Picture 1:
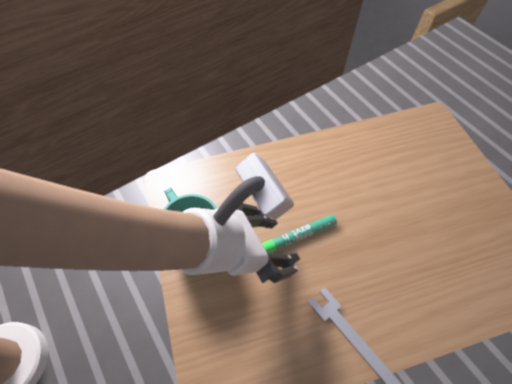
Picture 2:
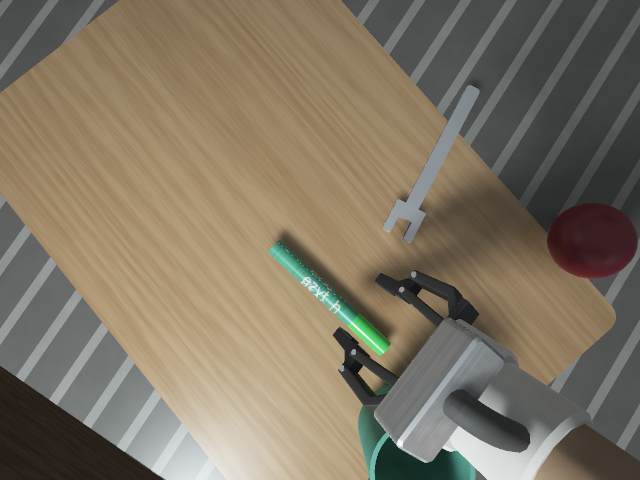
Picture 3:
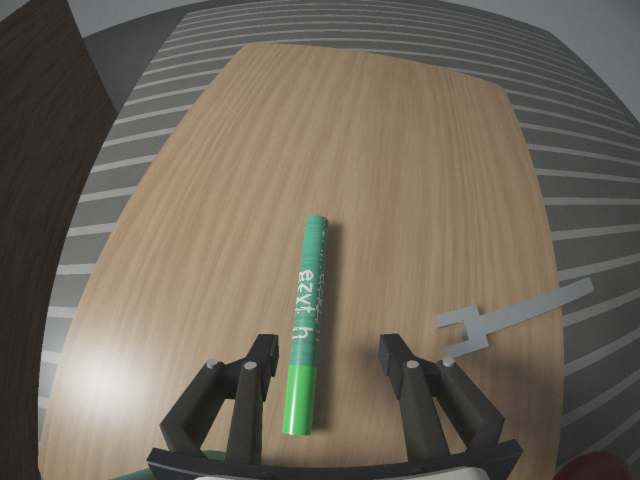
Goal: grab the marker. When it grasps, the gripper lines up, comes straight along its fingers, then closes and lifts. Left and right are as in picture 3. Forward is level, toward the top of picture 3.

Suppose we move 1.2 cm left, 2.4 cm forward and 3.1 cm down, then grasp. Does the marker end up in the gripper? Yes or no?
No

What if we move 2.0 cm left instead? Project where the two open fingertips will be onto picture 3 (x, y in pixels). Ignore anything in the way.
[237, 343] and [336, 346]

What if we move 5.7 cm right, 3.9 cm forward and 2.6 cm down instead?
[382, 287] and [453, 285]

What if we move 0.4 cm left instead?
[271, 345] and [371, 345]

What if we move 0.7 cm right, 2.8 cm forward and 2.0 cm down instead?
[297, 302] and [381, 302]

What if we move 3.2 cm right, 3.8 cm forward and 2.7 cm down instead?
[341, 290] and [417, 289]

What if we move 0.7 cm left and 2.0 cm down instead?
[270, 350] and [359, 351]

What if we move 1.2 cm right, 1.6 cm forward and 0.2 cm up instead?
[303, 312] and [400, 311]
